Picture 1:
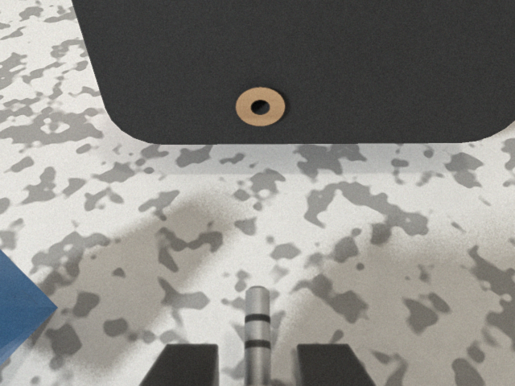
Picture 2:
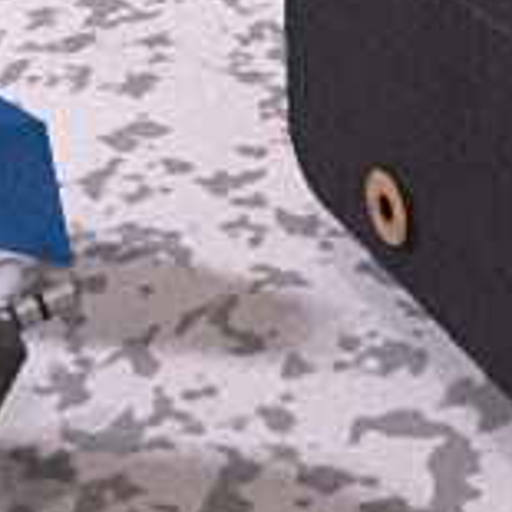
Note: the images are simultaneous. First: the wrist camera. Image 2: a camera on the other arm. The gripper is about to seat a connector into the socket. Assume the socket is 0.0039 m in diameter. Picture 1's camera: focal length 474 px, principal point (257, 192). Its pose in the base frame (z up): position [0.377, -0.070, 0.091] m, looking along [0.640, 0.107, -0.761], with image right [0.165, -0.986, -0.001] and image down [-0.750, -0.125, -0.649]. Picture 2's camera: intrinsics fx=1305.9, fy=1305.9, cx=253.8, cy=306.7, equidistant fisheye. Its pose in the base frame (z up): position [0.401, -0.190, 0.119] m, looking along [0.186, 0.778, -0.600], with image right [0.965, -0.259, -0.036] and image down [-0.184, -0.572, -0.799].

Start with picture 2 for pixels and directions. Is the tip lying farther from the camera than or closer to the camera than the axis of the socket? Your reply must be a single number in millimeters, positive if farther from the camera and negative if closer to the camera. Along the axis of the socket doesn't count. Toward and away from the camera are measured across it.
1
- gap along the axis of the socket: 41 mm
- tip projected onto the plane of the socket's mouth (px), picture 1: (255, 106)
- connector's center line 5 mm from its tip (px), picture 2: (39, 308)
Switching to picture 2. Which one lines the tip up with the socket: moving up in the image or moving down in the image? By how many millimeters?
1 mm down
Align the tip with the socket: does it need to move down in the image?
yes
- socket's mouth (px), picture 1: (260, 107)
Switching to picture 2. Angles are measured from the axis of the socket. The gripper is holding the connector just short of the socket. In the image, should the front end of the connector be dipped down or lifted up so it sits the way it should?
down
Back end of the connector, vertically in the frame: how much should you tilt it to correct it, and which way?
6°, up
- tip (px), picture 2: (78, 291)
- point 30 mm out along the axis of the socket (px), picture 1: (262, 228)
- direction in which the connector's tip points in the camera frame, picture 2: [0.90, -0.38, 0.23]
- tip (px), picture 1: (257, 288)
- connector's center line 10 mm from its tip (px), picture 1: (257, 360)
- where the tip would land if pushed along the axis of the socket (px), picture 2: (382, 203)
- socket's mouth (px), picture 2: (386, 207)
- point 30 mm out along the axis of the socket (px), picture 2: (166, 271)
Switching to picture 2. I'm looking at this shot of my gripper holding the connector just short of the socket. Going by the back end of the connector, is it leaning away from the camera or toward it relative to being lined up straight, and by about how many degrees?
Away from the camera, 5°
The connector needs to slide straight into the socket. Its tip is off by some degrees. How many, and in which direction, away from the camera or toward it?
5 degrees, toward the camera.
